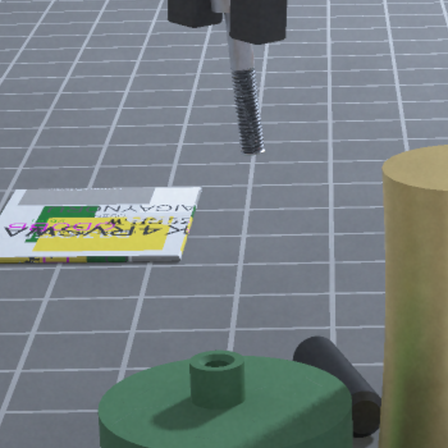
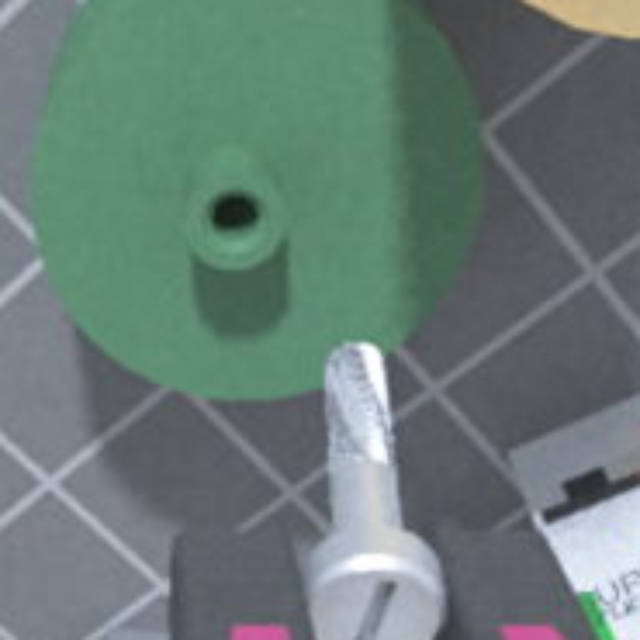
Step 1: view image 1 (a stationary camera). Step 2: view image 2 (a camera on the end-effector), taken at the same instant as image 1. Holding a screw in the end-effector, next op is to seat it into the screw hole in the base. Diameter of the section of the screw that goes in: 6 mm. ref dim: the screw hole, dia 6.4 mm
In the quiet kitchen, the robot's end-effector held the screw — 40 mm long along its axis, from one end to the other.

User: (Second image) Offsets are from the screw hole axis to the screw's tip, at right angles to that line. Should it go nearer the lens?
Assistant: No
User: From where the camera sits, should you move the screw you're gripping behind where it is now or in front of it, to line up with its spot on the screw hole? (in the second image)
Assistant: Behind
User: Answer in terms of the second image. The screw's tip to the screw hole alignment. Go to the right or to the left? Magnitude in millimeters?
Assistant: Left, 11 mm
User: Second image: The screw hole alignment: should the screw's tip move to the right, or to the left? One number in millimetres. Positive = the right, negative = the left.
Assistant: -11
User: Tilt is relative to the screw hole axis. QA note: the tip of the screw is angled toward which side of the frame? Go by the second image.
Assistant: Right
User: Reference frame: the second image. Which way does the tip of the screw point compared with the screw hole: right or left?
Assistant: Right
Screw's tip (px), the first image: (252, 152)
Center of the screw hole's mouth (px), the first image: (216, 360)
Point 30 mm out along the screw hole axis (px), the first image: (212, 246)
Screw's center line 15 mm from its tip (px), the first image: (245, 92)
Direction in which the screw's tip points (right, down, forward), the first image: [0.11, 0.95, 0.29]
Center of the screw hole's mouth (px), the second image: (235, 221)
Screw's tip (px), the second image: (354, 367)
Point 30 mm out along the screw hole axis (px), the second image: (245, 316)
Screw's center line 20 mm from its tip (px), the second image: (362, 477)
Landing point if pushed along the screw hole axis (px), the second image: (309, 179)
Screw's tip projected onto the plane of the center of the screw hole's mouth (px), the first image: (259, 363)
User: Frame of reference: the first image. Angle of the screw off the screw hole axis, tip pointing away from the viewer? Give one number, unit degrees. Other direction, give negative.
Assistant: -1
